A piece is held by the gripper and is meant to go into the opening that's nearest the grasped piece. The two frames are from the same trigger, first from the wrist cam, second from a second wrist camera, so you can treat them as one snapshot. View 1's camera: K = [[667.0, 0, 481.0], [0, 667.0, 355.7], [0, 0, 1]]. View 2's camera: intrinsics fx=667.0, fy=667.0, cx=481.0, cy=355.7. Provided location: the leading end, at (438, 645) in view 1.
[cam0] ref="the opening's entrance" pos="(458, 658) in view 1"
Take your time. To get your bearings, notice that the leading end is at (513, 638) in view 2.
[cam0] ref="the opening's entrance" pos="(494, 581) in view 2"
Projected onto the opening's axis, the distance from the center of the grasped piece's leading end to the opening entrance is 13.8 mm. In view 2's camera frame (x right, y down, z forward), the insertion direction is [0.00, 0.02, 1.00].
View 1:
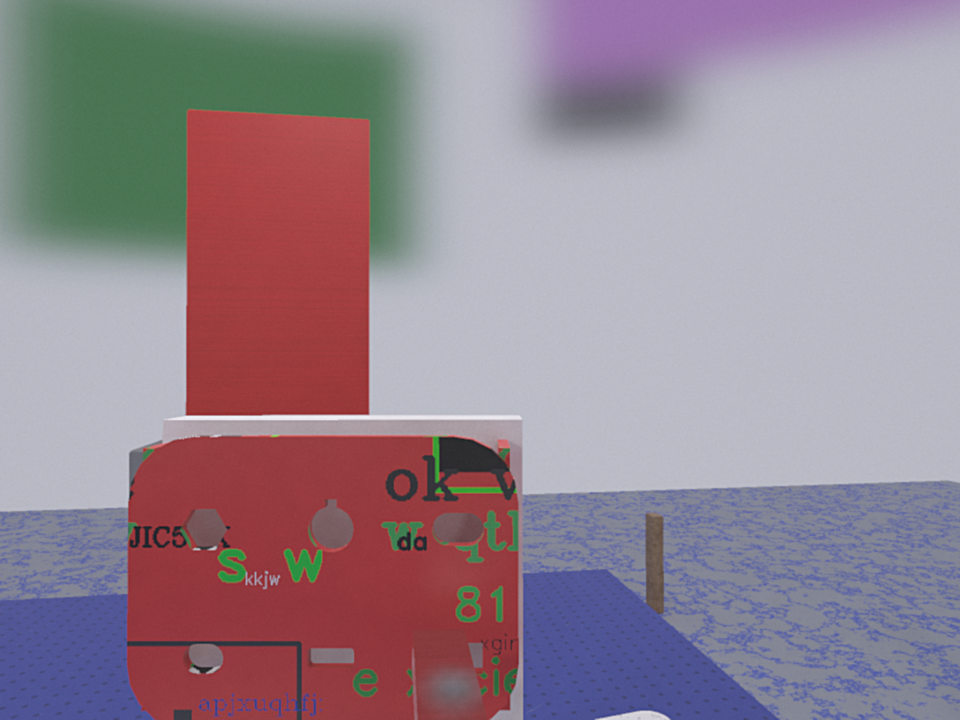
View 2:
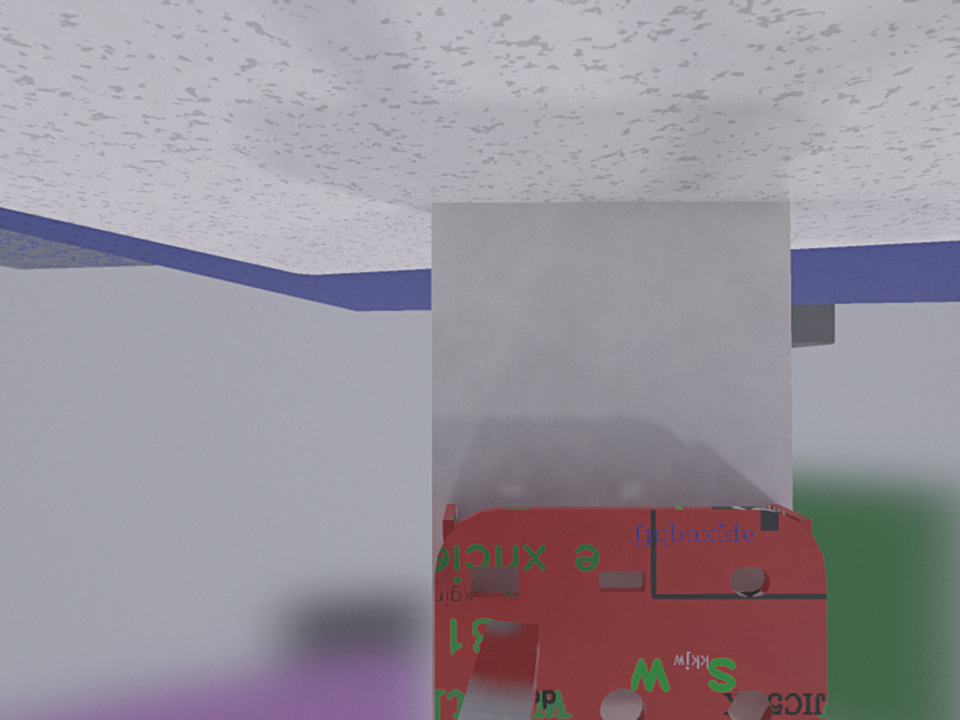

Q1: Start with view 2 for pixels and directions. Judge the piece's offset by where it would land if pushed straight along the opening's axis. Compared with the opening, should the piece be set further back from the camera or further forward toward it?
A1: Further forward
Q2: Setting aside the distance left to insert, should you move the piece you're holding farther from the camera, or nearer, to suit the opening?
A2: Nearer
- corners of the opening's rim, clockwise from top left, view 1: (433, 643), (482, 643), (482, 673), (433, 673)
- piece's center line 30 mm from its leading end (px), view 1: (447, 708)
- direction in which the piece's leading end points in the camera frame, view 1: [-0.12, 0.02, 0.99]
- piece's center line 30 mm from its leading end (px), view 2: (501, 700)
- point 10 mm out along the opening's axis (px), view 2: (495, 595)
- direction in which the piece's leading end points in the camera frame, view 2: [0.13, 0.01, 0.99]
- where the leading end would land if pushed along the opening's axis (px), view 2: (511, 616)
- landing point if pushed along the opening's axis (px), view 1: (441, 623)
